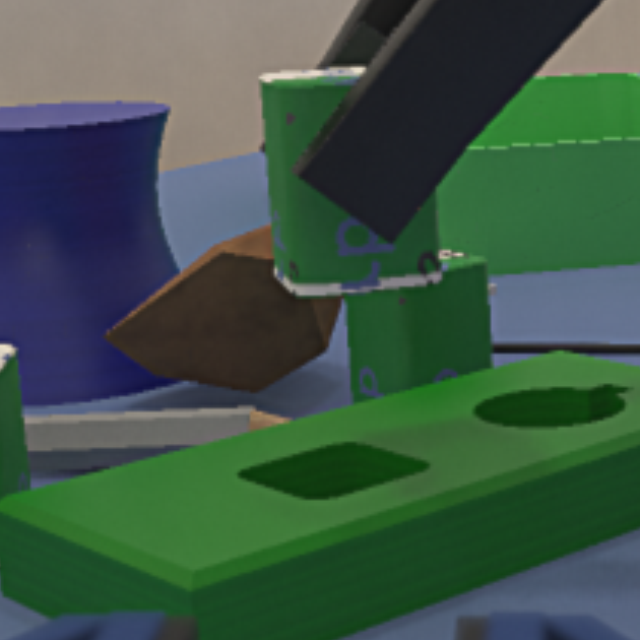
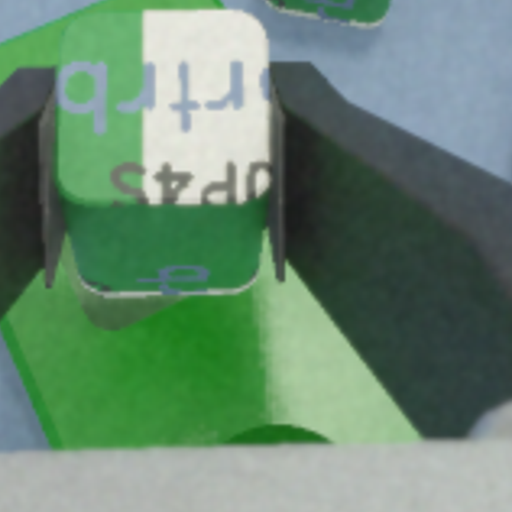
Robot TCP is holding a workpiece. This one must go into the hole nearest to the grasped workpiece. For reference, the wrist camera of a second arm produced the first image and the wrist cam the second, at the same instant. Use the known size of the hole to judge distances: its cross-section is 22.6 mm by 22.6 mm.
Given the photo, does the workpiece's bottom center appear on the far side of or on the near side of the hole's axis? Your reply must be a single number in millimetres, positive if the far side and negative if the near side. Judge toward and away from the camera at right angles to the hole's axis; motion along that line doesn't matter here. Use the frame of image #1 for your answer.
6.1

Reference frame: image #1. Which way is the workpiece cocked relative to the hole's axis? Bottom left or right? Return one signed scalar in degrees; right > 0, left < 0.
0.0

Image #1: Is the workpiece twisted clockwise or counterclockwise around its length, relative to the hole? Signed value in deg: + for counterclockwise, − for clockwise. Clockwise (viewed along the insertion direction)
-25.6

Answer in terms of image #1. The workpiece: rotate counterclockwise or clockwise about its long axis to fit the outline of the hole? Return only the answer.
Counterclockwise
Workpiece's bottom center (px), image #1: (357, 279)
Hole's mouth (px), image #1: (333, 469)
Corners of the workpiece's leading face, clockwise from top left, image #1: (274, 275), (410, 261), (444, 285), (299, 300)
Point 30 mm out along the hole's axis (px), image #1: (319, 269)
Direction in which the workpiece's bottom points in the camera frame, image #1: [0.04, 0.98, 0.21]
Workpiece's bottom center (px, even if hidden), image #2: (168, 209)
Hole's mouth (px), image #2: (136, 236)
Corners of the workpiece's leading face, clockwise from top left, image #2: (85, 133), (250, 130), (257, 290), (81, 294)
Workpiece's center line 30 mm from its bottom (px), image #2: (163, 102)
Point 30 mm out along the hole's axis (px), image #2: (126, 151)
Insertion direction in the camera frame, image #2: [-0.01, 0.49, 0.87]
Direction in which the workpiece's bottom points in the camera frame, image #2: [-0.01, 0.49, 0.87]
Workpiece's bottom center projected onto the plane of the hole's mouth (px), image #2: (172, 278)
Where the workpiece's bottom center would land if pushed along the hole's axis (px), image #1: (369, 455)
